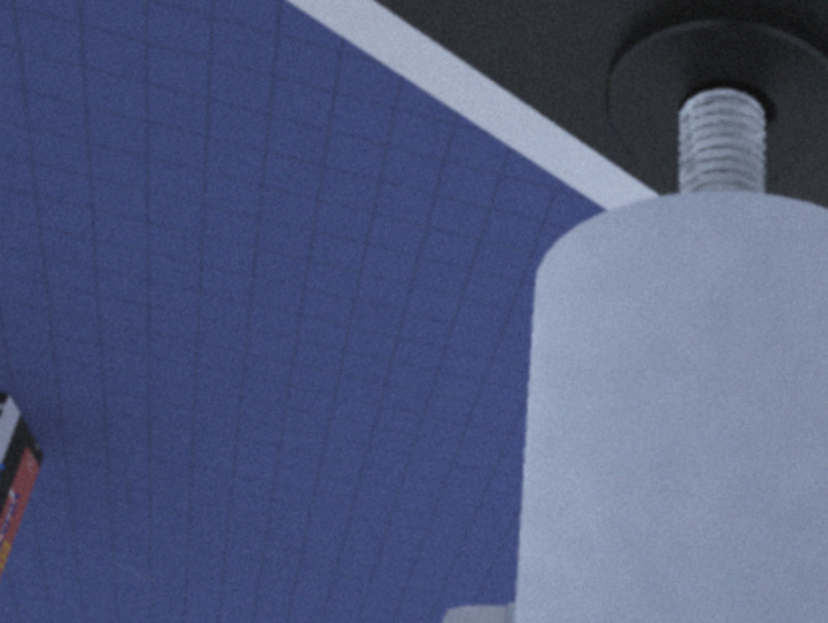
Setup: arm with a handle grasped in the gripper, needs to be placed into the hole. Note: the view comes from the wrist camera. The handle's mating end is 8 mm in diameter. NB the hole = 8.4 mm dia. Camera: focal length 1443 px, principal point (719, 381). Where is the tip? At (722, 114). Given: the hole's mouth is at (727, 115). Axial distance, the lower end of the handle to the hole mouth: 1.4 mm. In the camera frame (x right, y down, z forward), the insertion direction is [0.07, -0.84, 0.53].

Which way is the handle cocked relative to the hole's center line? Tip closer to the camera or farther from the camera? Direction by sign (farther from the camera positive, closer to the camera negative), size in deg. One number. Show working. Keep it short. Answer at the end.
If it were straight, the handle would be seen about 47° from end-on
It's seen about 52° from end-on
Its tail end leans 52 - 47 = 5° farther from the camera, so its tip points closer to the camera
So: -5

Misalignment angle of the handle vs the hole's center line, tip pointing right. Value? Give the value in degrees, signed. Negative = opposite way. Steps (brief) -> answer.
Tip at (722, 114)
30 mm back along its center line: (720, 402)
If it were straight, that would be at (698, 387)
The difference has a component of 23.1 px right
At about 12.08 px/mm, that's 23.1 / 12.08 = 1.9 mm
Its tail end leans asin(1.9 / 30) = 4° that way, so its tip points left
So: -4

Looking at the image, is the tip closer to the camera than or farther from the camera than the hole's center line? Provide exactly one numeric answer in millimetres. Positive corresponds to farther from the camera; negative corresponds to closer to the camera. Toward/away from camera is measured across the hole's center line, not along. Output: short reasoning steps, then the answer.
Tip at (722, 114), hole at (727, 115)
Gap along the axis ≈ 1.4 mm
Pushed straight in, it lands at (723, 102)
Its miss has a component of 11.9 px closer to the camera
Scale that way ≈ 7.36 px/mm
Offset = 11.9 / 7.36 = 1.6 mm
So: -1.6

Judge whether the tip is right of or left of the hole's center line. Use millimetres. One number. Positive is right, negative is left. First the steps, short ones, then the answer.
Tip at (722, 114), hole at (727, 115)
Gap along the axis ≈ 1.4 mm
Pushed straight in, it lands at (723, 102)
Its miss has a component of 5.7 px left
Scale that way ≈ 10.63 px/mm
Offset = 5.7 / 10.63 = 0.5 mm
So: -0.5

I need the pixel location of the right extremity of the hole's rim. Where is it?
(772, 119)

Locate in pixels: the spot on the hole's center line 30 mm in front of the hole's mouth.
(705, 383)

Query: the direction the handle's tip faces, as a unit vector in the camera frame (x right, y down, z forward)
[0.01, -0.89, 0.46]
